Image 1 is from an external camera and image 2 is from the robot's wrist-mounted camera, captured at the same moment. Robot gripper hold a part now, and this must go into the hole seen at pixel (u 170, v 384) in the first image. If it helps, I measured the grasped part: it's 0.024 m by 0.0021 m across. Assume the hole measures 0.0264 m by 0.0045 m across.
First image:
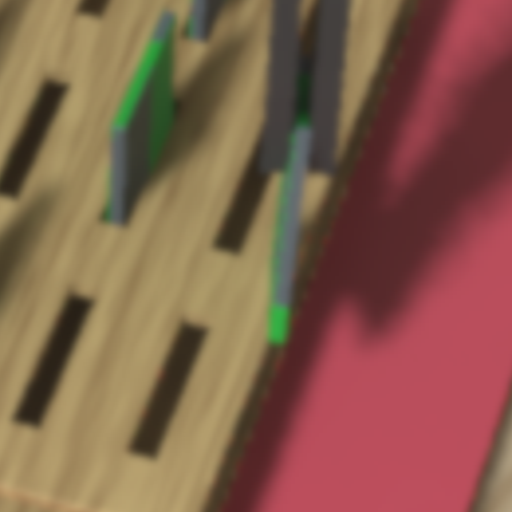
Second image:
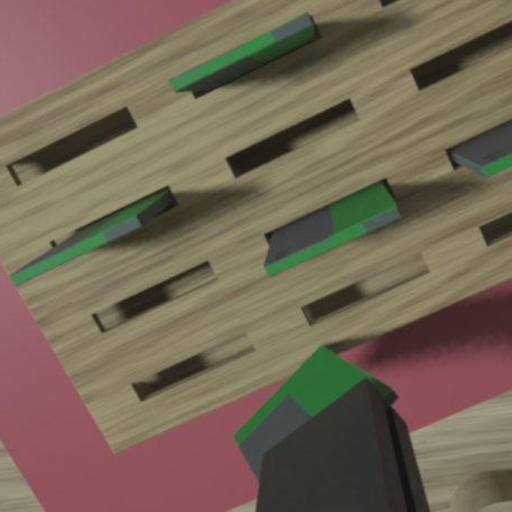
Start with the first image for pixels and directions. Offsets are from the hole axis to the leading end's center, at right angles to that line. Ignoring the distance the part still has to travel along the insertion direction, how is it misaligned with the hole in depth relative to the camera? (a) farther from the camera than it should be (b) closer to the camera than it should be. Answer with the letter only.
a
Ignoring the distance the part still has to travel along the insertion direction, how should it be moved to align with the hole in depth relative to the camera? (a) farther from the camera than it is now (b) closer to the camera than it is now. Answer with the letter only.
b
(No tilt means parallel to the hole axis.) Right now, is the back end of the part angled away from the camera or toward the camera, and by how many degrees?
Away from the camera, 23 degrees
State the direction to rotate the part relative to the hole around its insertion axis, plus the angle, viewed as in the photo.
clockwise, 14°
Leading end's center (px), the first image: (276, 301)
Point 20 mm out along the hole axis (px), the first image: (174, 291)
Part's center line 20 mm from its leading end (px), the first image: (293, 171)
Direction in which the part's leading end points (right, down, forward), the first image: [-0.03, 0.86, 0.51]
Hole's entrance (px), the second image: (192, 367)
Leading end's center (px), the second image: (280, 392)
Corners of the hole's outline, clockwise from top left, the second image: (130, 384), (245, 332), (255, 350), (141, 402)
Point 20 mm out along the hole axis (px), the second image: (169, 422)
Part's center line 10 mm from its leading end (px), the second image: (295, 407)
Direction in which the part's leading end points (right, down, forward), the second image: [-0.33, 0.04, 0.94]
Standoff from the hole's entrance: 5 mm
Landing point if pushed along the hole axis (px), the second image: (282, 380)
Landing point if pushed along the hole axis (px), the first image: (274, 323)
